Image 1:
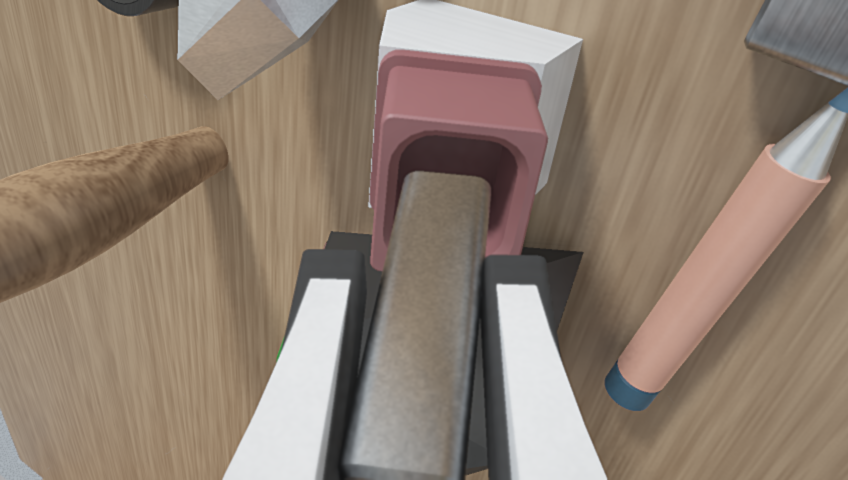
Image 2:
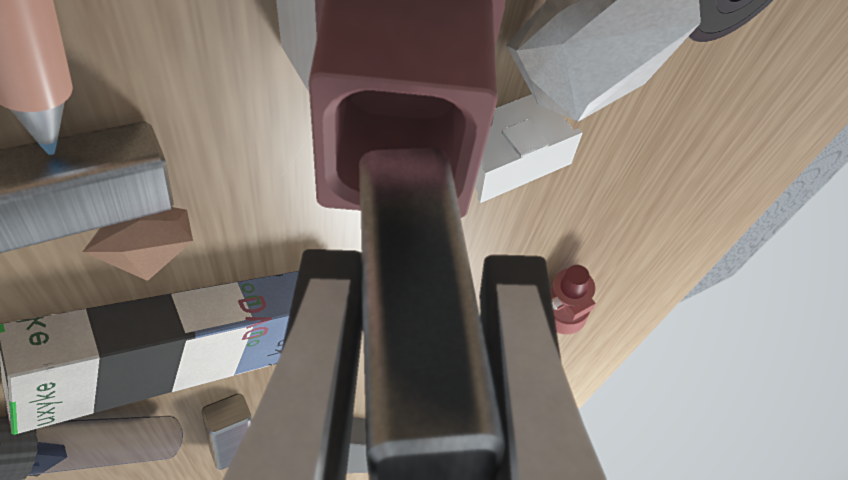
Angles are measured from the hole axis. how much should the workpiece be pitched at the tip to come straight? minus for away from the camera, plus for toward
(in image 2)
+12°
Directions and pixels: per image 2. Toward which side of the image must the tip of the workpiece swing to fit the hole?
Right
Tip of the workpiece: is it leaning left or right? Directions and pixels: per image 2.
Left.
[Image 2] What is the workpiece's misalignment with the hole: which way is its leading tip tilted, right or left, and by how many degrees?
Left, 6 degrees
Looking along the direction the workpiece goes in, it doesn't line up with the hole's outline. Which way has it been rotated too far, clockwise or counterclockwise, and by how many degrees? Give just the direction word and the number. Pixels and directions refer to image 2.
counterclockwise 5
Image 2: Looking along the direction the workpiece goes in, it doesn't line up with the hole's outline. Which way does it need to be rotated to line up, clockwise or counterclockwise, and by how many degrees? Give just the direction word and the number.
clockwise 5
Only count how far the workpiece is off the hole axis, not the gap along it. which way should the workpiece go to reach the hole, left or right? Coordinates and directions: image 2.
left
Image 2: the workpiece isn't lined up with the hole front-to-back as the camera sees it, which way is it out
back, away from the camera
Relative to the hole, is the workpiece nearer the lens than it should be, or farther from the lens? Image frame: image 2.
Farther
